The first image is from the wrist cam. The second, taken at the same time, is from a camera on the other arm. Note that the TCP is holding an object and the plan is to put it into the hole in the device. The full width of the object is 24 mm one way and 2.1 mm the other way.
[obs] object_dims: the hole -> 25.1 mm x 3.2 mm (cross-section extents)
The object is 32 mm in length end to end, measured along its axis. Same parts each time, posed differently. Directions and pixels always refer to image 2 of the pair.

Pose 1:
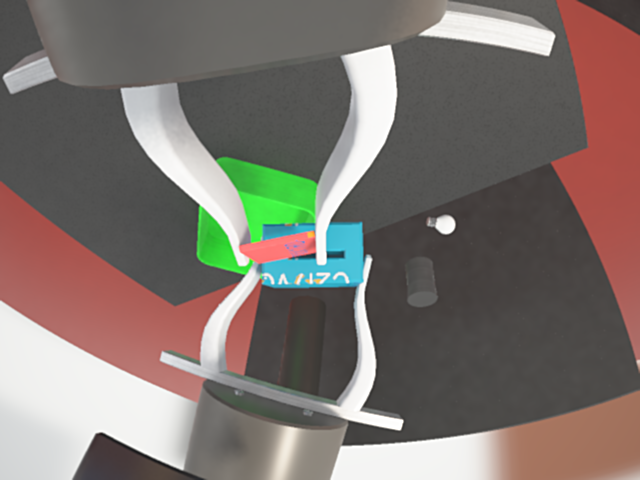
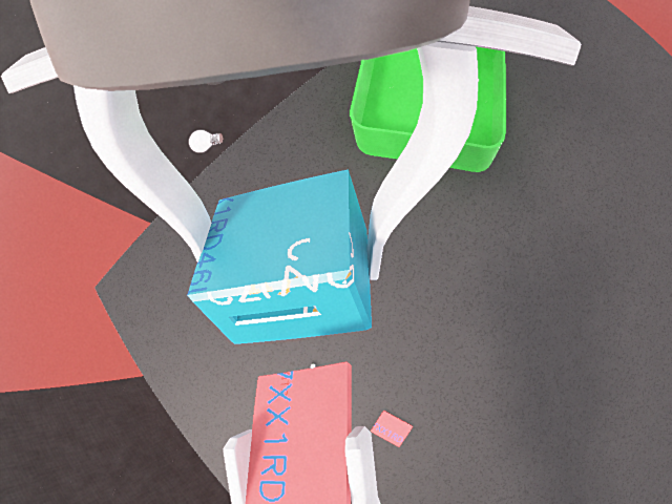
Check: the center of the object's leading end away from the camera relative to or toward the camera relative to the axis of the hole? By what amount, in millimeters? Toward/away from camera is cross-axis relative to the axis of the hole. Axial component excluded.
6.8 mm toward
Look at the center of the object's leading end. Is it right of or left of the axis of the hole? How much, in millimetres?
8.7 mm right
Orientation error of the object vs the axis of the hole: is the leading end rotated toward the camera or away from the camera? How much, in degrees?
0 degrees
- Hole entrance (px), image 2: (273, 316)
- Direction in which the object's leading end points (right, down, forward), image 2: [0.02, -0.76, 0.65]
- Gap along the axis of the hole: 18.5 mm

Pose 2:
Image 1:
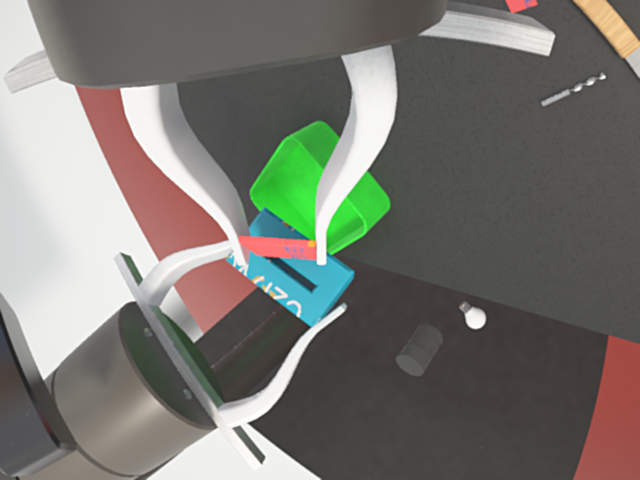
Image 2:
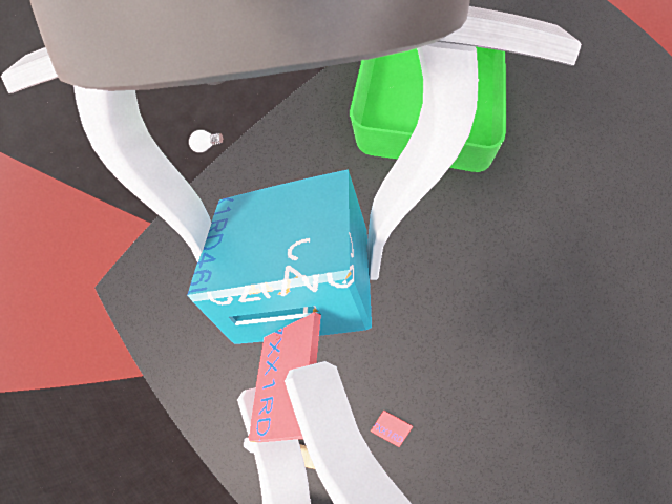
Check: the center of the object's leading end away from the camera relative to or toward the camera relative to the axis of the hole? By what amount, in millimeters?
2.4 mm away
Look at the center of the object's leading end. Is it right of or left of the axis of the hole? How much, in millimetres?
5.1 mm right
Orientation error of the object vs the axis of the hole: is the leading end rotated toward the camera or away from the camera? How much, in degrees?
4 degrees toward
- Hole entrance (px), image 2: (273, 316)
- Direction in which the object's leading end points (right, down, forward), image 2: [0.06, -0.79, 0.61]
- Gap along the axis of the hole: 1.3 mm
